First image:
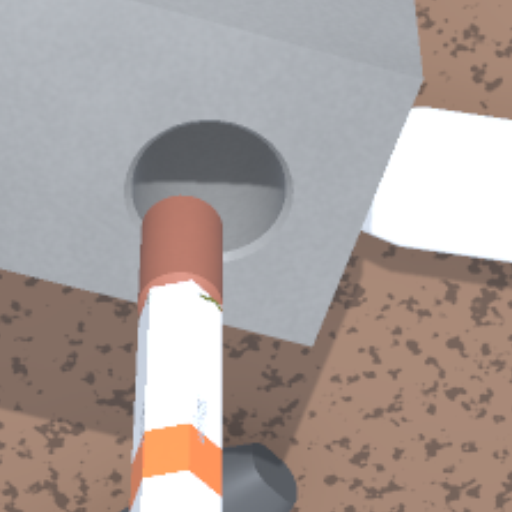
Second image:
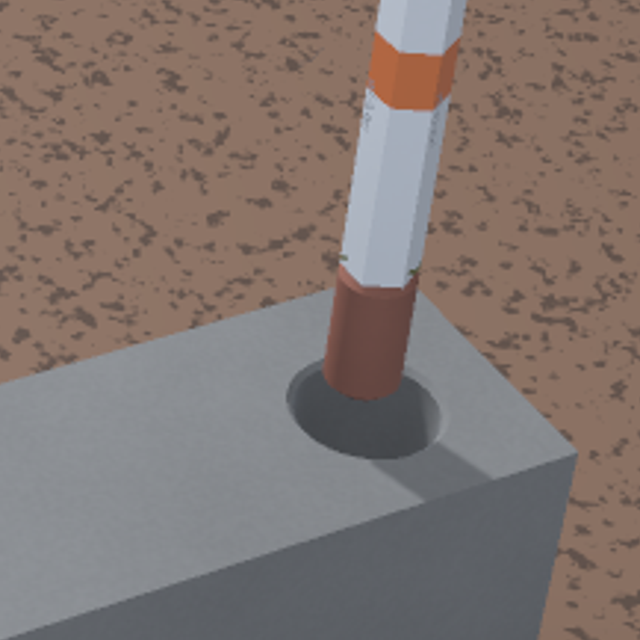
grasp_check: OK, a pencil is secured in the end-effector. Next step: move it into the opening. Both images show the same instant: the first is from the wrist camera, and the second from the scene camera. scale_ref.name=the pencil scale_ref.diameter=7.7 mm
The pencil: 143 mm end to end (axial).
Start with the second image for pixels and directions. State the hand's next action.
It's lined up and straight, so push it straight in.
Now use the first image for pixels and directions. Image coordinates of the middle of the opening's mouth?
(208, 193)
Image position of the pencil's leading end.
(182, 224)
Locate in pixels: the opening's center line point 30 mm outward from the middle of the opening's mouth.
(206, 386)
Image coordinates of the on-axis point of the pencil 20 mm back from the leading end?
(179, 352)
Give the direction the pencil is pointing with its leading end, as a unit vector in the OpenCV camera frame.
[0.02, -0.66, 0.75]
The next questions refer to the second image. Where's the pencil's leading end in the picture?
(360, 382)
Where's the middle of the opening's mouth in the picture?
(367, 406)
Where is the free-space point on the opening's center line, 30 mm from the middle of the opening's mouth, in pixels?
(408, 158)
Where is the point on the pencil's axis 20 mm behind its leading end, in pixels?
(387, 217)
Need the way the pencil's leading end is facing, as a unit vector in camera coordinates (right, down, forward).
[-0.06, 0.81, 0.59]
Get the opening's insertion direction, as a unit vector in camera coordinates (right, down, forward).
[-0.06, 0.81, 0.59]
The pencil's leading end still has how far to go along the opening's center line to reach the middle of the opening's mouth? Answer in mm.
4.6 mm
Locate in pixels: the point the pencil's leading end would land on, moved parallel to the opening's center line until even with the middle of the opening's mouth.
(354, 418)
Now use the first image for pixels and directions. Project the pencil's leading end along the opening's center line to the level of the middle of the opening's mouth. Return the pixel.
(183, 196)
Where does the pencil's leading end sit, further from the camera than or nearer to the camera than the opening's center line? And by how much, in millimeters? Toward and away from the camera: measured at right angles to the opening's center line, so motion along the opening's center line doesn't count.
0.4 mm further
